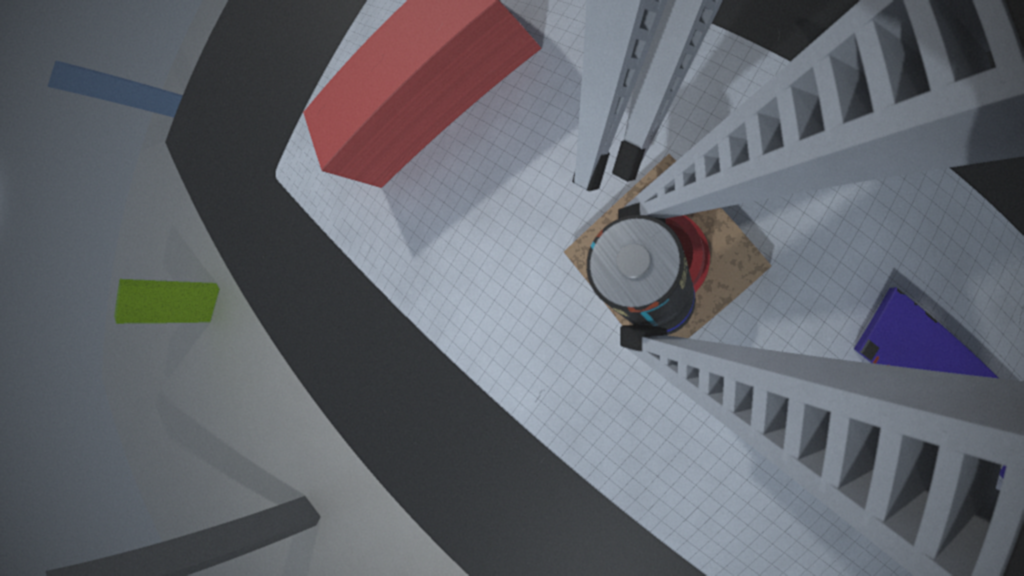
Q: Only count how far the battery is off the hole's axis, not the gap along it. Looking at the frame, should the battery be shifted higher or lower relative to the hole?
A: Higher

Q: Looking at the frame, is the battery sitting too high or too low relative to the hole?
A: Too low

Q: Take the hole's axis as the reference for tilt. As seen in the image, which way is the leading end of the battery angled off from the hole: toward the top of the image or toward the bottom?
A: bottom

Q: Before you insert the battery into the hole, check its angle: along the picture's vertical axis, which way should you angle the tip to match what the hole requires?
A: Up

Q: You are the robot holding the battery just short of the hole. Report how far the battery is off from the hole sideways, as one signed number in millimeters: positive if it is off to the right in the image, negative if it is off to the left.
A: +1.4 mm

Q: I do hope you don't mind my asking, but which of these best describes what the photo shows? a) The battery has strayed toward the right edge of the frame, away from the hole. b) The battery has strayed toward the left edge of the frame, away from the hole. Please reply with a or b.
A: a
